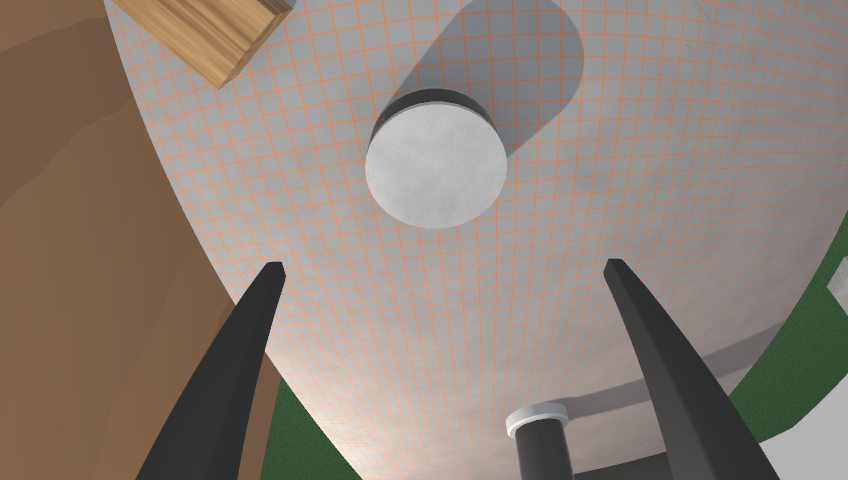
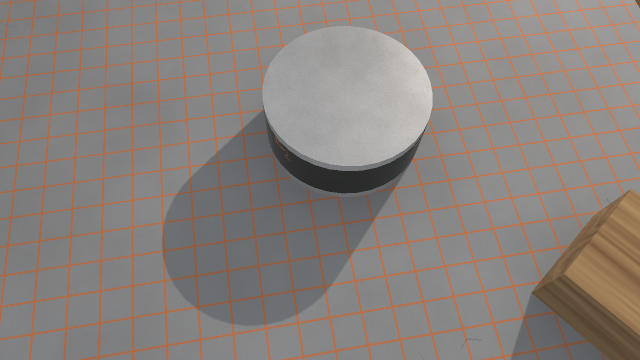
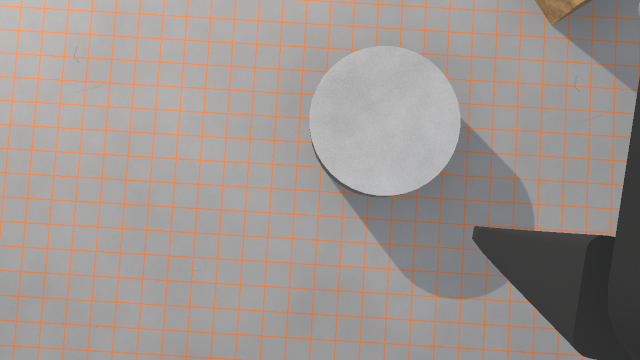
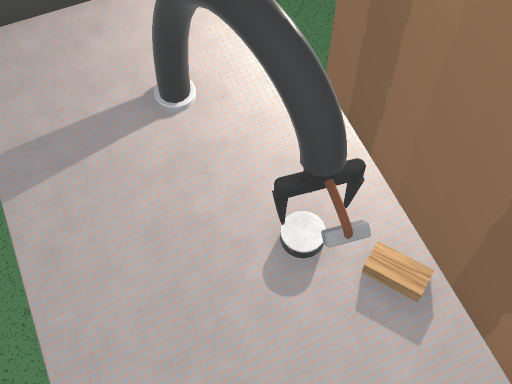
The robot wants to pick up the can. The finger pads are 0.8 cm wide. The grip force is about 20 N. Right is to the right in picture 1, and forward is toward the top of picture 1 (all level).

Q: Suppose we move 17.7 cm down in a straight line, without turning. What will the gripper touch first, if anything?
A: The table
